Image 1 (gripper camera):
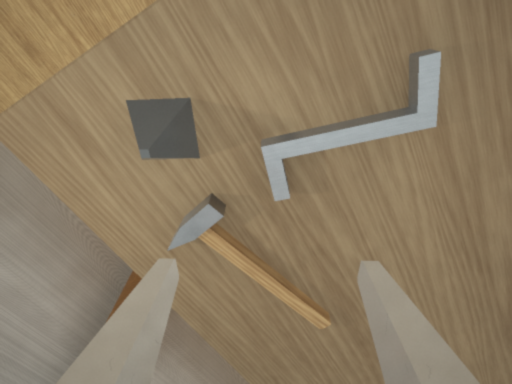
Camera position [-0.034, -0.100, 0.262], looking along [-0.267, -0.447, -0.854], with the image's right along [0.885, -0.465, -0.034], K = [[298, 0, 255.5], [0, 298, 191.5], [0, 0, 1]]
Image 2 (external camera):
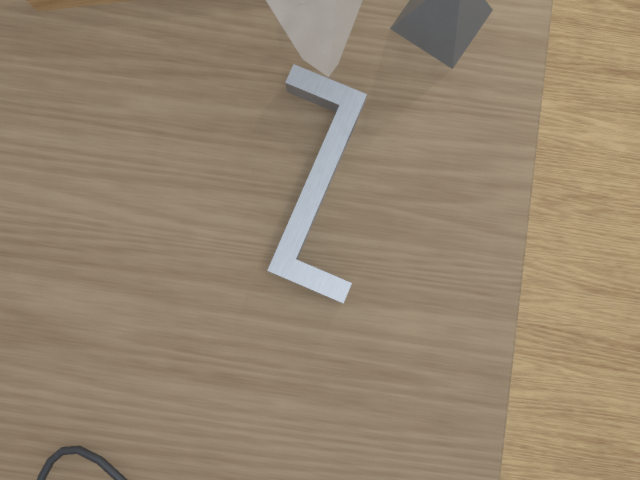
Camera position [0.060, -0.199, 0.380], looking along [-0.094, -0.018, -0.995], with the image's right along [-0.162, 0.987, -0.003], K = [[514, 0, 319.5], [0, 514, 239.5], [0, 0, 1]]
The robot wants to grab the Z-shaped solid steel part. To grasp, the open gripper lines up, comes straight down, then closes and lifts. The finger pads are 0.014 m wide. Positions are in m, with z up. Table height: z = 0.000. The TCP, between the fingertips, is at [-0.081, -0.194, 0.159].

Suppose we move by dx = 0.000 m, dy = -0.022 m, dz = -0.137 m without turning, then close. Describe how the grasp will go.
The fingers miss it, and close on air.

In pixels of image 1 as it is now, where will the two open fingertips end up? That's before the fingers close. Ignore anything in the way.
[230, 171] and [326, 171]

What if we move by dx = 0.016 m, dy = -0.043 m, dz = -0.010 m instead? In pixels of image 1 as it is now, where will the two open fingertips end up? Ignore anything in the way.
[248, 295] and [406, 298]

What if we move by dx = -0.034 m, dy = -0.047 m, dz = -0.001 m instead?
[177, 335] and [326, 338]
